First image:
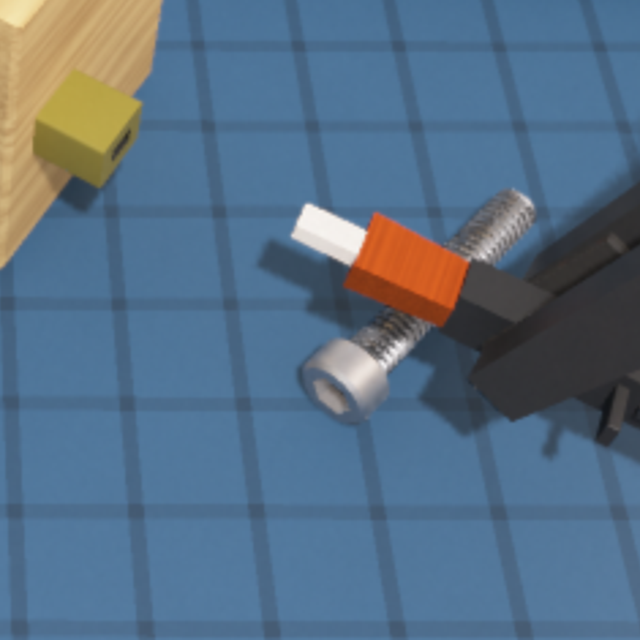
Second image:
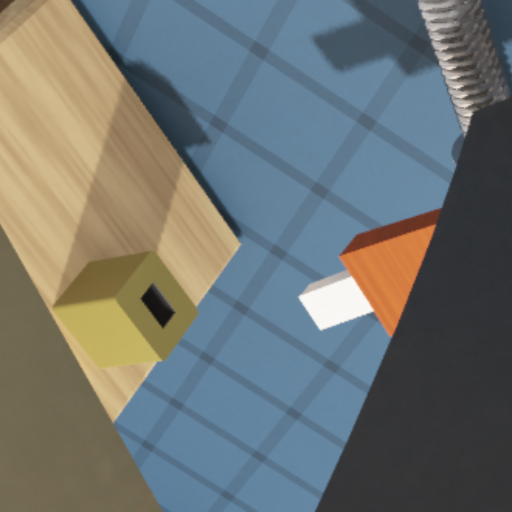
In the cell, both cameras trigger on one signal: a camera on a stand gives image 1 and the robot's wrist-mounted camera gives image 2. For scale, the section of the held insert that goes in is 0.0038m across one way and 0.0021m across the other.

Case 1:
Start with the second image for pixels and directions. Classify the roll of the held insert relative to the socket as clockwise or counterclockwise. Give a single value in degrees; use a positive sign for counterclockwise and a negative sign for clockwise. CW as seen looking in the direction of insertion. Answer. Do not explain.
-9.6

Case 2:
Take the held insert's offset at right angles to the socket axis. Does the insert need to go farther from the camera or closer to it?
Farther from the camera, by 2.5 mm.

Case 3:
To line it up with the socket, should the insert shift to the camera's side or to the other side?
the other side

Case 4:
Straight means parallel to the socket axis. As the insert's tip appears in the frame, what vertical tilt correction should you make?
Tip tilted up

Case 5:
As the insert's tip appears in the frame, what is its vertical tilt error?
Tip tilted down

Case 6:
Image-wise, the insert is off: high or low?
Low

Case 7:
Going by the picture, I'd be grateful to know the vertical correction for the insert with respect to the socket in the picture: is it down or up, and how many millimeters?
Up, 2.3 mm

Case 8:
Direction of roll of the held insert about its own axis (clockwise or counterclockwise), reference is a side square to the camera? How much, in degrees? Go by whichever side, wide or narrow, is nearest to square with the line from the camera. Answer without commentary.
21.5 degrees counterclockwise
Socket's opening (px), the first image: (121, 145)
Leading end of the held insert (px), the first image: (298, 220)
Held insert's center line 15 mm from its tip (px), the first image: (425, 280)
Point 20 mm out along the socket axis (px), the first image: (274, 225)
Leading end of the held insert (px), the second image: (314, 307)
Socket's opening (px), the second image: (158, 305)
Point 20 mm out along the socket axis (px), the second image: (307, 283)
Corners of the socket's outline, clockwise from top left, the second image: (153, 283), (174, 311), (163, 327), (141, 298)
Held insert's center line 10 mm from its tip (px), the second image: (397, 276)
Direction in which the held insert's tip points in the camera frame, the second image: [-0.83, 0.36, 0.44]
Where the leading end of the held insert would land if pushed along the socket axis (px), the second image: (141, 330)
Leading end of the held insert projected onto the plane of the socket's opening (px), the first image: (122, 129)

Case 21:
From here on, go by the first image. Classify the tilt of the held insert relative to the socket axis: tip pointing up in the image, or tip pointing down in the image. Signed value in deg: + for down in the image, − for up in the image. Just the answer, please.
1.8

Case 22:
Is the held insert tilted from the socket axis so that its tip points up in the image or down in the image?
Down
